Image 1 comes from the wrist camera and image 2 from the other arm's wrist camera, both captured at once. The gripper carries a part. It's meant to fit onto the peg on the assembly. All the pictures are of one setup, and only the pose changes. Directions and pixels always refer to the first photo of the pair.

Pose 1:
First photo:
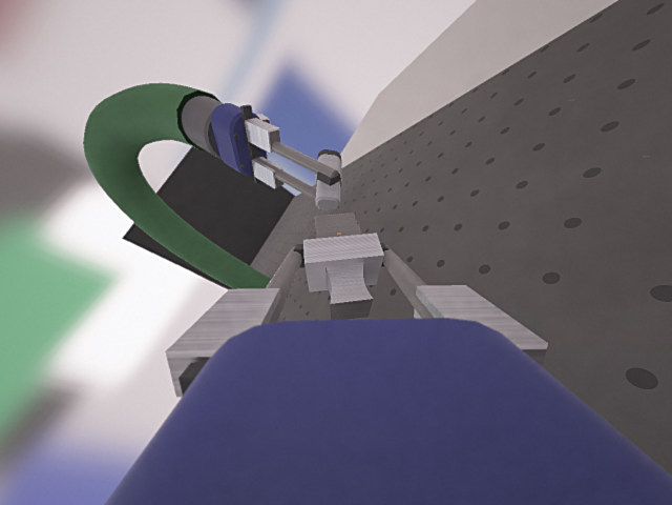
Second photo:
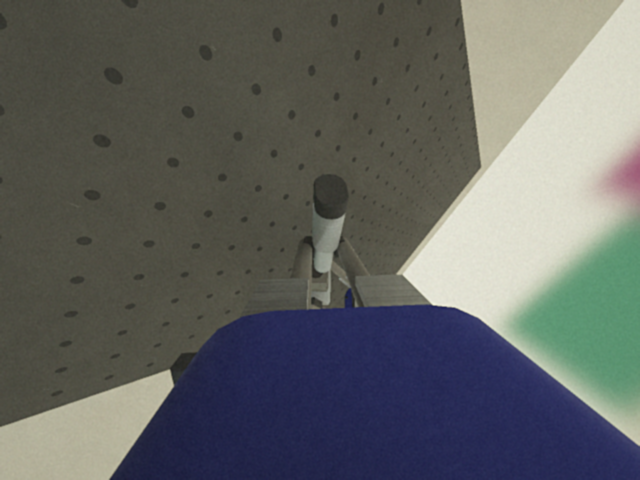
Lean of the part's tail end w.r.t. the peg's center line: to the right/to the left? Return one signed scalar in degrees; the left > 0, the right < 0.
-8
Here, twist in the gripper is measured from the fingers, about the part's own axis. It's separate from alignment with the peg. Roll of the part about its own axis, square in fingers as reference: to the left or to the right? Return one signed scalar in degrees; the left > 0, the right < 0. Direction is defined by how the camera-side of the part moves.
0
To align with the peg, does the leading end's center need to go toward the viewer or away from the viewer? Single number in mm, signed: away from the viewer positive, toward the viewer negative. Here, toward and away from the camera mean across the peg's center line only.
-4.7
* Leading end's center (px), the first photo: x=334, y=225

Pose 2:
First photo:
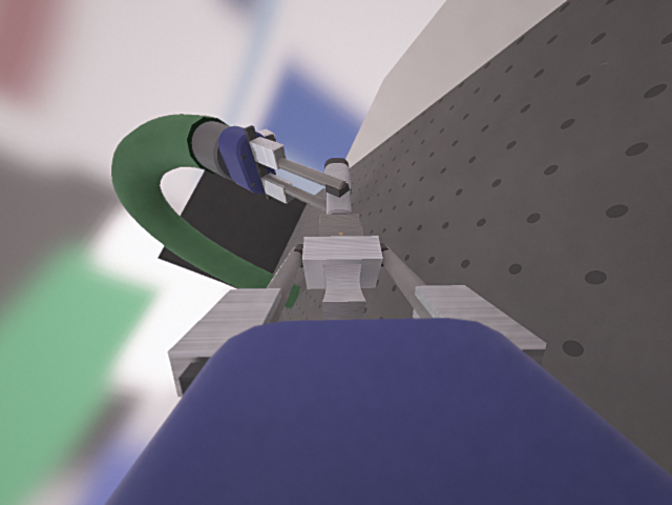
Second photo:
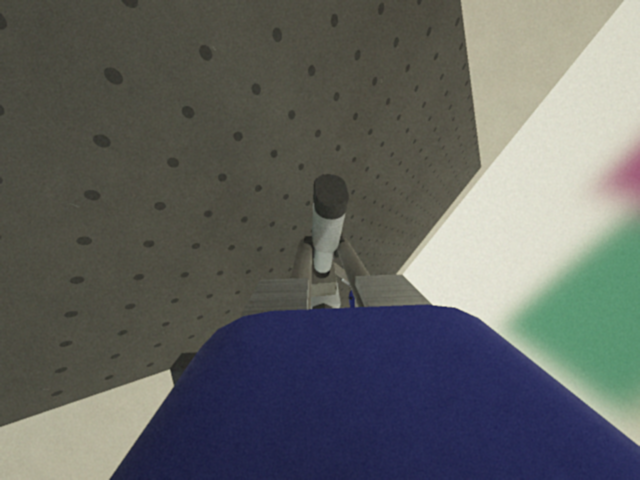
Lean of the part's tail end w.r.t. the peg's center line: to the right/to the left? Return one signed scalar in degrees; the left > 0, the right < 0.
0
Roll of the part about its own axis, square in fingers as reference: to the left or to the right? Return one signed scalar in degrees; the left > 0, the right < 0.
0
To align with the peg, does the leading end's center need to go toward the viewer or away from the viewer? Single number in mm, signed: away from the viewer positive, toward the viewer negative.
0.0
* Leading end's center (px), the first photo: x=339, y=225

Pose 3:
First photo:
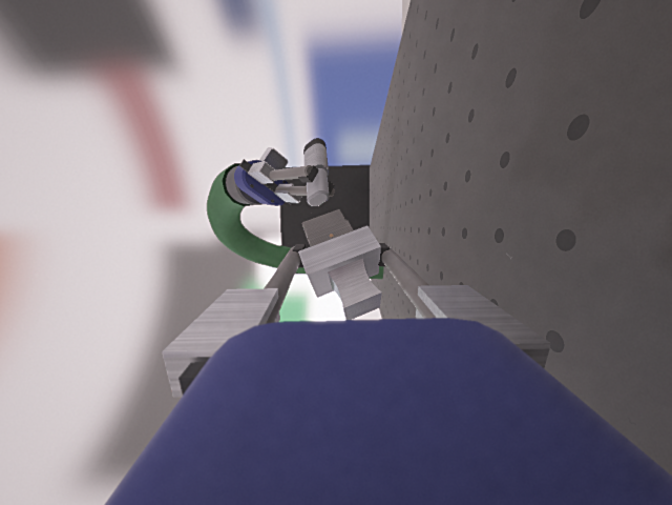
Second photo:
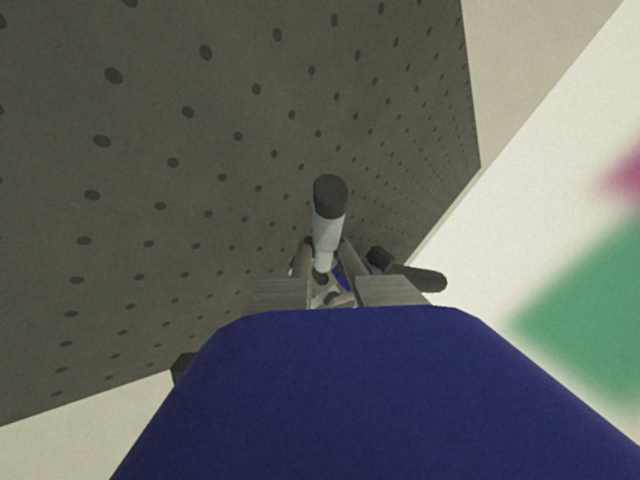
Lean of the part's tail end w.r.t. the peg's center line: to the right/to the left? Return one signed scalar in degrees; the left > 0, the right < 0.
-16
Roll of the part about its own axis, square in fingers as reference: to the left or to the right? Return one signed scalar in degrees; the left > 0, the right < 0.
7
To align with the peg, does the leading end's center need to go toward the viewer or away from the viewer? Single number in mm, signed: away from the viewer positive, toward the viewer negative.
2.7
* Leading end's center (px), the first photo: x=323, y=225

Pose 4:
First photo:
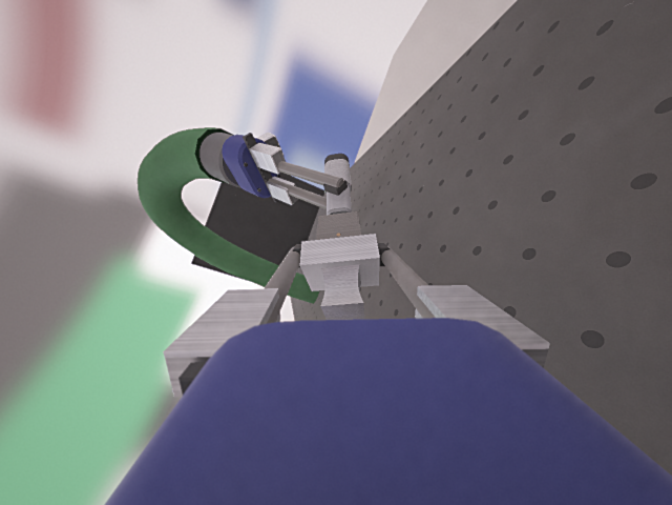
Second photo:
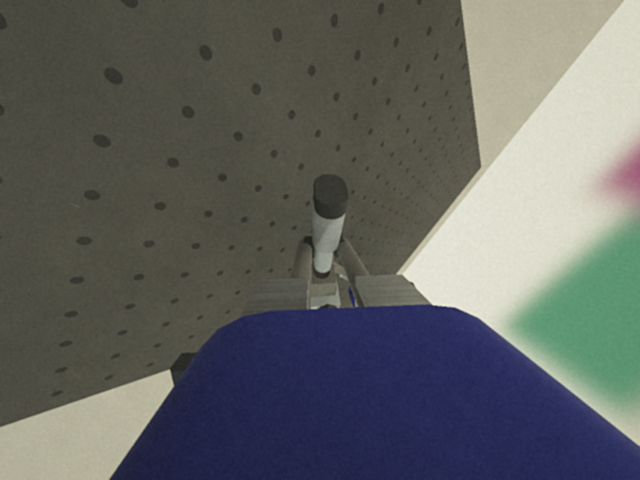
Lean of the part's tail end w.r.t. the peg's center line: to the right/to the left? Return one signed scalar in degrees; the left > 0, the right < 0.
0
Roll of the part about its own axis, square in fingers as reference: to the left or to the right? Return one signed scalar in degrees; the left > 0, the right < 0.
8
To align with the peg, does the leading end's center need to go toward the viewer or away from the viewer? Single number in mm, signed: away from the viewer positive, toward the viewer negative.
0.0
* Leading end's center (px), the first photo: x=339, y=224

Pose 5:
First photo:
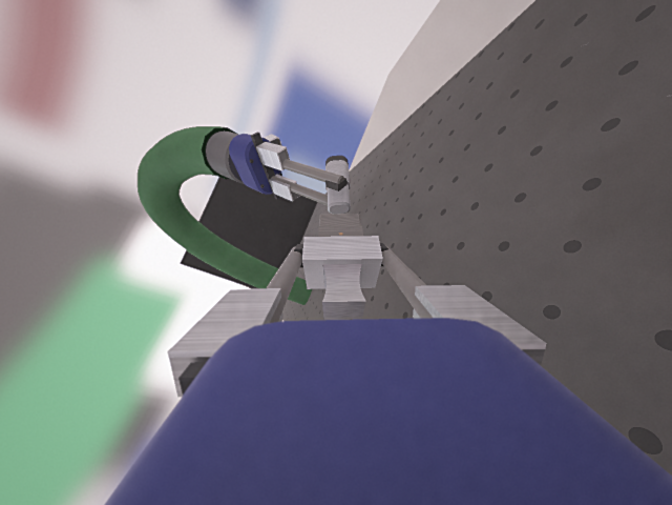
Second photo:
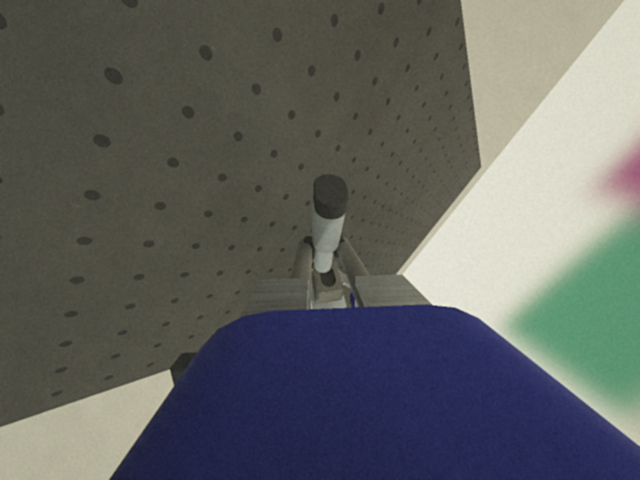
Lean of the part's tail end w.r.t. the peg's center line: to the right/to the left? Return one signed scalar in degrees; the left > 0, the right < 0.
0
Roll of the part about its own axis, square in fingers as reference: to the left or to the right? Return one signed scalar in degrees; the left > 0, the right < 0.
0
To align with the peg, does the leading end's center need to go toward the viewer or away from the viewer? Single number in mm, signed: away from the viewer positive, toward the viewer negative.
7.8
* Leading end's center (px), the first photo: x=339, y=225

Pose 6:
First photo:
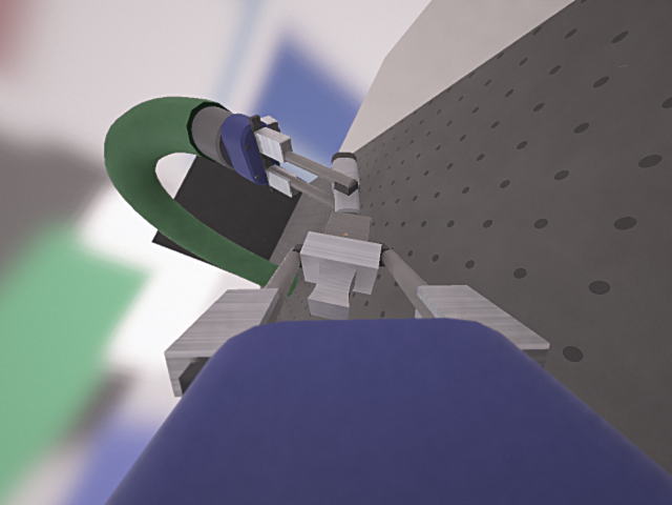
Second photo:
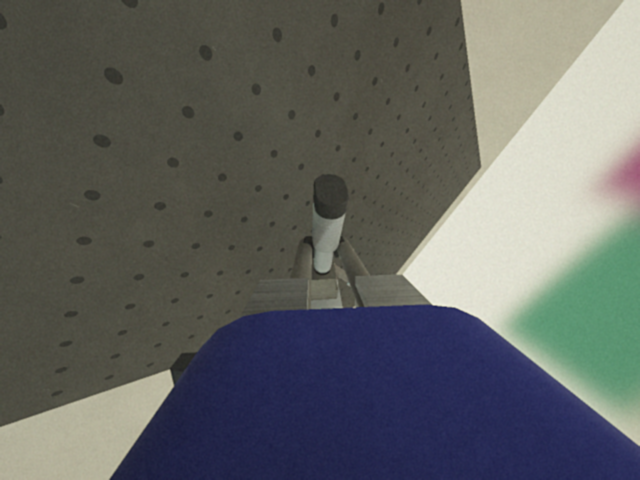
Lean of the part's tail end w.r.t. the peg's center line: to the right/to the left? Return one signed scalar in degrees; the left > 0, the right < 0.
14
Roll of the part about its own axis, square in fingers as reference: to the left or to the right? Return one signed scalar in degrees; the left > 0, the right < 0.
0
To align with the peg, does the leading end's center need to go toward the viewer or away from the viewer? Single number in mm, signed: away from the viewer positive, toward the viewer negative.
0.3
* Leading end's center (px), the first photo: x=350, y=224
